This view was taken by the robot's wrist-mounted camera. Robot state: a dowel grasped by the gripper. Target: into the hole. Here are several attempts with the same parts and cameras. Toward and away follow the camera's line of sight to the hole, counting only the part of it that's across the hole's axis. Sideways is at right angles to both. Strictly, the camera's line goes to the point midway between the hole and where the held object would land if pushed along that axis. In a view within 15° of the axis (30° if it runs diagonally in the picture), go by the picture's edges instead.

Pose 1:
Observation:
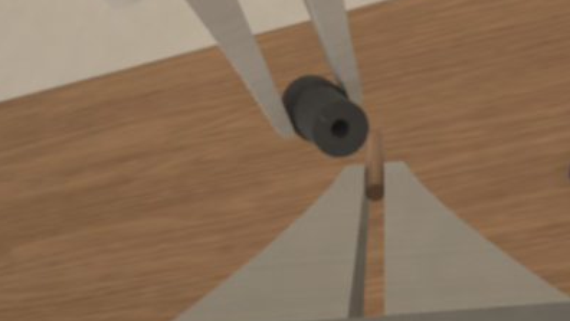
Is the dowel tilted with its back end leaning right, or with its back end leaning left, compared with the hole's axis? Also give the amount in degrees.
left, 18 degrees
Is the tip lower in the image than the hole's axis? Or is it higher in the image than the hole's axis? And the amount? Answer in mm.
lower, 2.5 mm
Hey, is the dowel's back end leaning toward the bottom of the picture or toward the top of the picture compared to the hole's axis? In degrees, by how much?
up, 1 degree
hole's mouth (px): x=341, y=129

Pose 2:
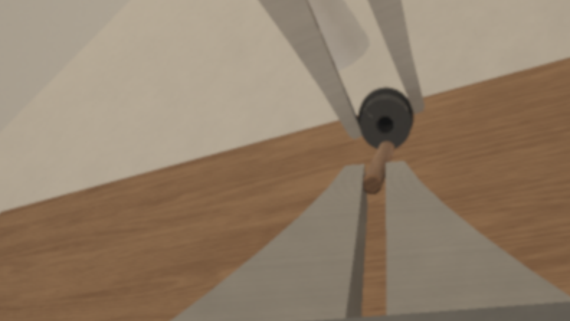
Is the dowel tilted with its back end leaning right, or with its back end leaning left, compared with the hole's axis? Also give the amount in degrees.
left, 3 degrees
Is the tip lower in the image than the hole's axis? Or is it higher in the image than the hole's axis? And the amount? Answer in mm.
lower, 3.3 mm
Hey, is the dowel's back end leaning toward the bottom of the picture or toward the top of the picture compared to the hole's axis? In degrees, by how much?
0 degrees
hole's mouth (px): x=385, y=124

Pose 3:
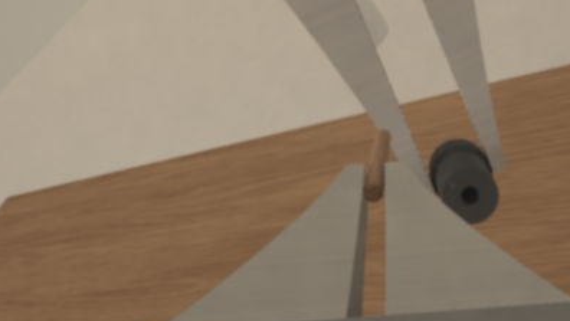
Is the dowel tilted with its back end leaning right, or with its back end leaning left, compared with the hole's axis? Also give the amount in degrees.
left, 2 degrees
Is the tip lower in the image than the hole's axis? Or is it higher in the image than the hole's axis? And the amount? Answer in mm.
higher, 15.9 mm
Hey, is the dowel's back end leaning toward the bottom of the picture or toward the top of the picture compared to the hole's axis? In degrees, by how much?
down, 3 degrees
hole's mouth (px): x=470, y=196

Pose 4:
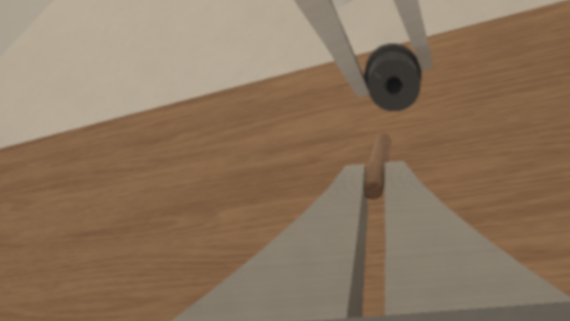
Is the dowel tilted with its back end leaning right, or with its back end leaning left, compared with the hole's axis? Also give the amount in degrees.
left, 2 degrees
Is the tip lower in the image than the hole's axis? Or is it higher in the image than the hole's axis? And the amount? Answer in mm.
lower, 11.1 mm
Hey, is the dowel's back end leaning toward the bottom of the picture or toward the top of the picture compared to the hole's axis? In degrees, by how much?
up, 1 degree
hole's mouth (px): x=394, y=85

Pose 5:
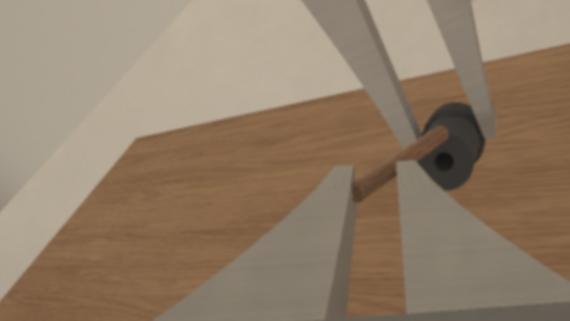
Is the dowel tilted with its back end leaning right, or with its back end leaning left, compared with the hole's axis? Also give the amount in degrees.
left, 12 degrees
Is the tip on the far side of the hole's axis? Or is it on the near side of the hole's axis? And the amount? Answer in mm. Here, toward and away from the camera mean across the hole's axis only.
near side, 6.7 mm
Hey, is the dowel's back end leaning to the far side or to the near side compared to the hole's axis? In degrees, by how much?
far side, 7 degrees
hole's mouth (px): x=444, y=162

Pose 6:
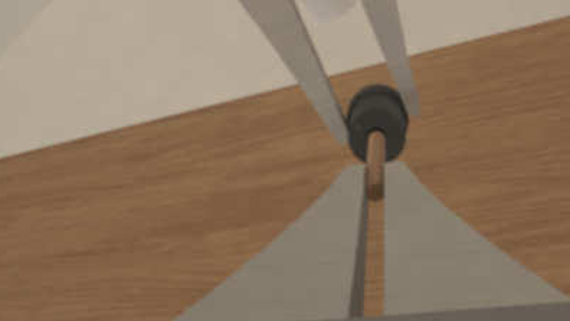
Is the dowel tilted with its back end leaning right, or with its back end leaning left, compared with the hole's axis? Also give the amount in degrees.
0 degrees
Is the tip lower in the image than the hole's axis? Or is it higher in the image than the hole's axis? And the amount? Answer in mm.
0.0 mm
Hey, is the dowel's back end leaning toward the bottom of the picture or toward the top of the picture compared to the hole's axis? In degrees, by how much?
0 degrees
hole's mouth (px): x=376, y=137

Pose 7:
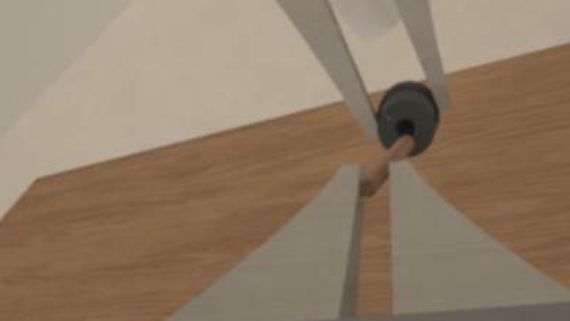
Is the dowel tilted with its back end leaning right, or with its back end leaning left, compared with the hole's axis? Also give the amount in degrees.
left, 8 degrees
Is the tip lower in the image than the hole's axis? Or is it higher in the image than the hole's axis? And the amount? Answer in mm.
lower, 3.5 mm
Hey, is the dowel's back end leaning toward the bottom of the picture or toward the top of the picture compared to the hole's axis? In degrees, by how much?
0 degrees
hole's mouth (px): x=406, y=128

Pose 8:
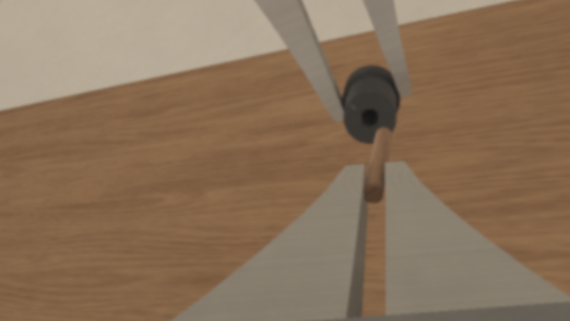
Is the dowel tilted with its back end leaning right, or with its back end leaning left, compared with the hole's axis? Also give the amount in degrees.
left, 2 degrees
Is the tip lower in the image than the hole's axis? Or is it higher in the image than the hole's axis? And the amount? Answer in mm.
higher, 0.1 mm
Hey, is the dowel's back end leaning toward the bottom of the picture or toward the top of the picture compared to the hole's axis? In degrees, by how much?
up, 1 degree
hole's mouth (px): x=370, y=118
